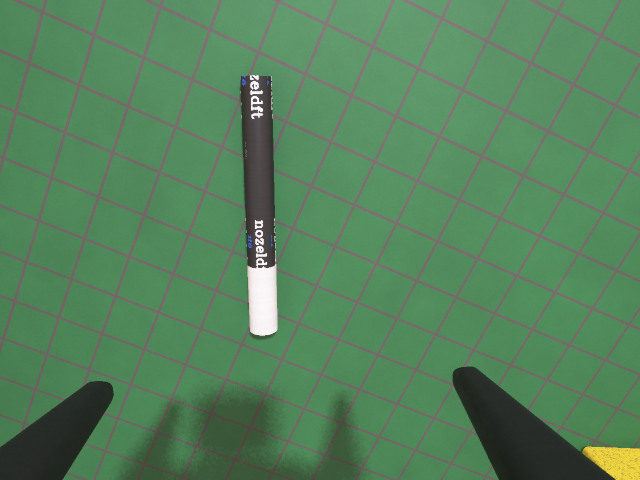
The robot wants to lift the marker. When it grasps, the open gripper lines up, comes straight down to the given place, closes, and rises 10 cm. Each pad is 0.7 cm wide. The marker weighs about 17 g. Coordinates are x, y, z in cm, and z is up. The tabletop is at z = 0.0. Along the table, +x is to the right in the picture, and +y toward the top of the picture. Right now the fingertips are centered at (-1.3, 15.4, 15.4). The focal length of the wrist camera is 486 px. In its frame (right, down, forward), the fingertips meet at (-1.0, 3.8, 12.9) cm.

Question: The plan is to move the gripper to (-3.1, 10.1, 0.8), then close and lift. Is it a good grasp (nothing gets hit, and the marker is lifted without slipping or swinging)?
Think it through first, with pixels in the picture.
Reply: Open fingertips: (191, 328) and (345, 322)
Their height above the table: 0.8 cm
Way in: clear.
The fingers overlap it by 0.8 cm from their tips.
Width at the pads: 1.5 cm
Once gripped, the pads press on it head-on.
Weight: about 17 g
Center of mass: (260, 212), 6.8 cm horizontally from the middle of where it's gripped
The pads can hold that.
Answer: Yes

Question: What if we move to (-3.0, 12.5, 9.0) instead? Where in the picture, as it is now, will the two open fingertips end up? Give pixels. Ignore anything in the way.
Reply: (141, 364) and (362, 355)

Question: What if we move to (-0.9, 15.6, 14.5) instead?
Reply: (139, 365) and (456, 352)

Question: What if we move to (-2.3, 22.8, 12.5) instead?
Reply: (87, 101) and (408, 90)

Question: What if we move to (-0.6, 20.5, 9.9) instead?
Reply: (178, 170) and (438, 161)
